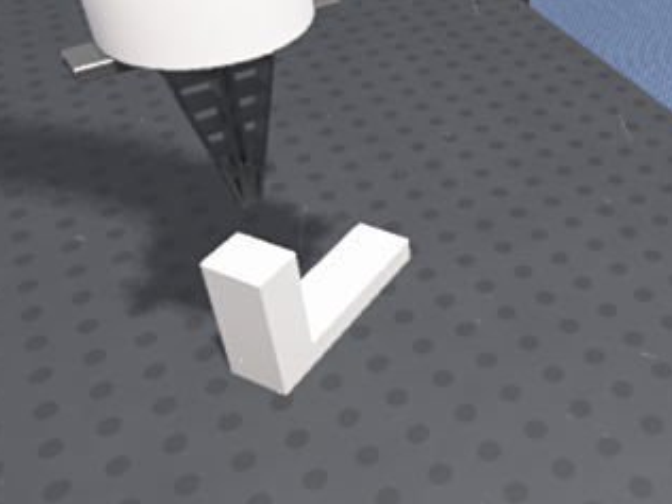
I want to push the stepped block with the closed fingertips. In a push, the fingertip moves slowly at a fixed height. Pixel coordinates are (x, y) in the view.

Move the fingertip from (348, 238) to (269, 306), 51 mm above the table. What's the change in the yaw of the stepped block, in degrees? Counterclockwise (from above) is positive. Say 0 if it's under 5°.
-24
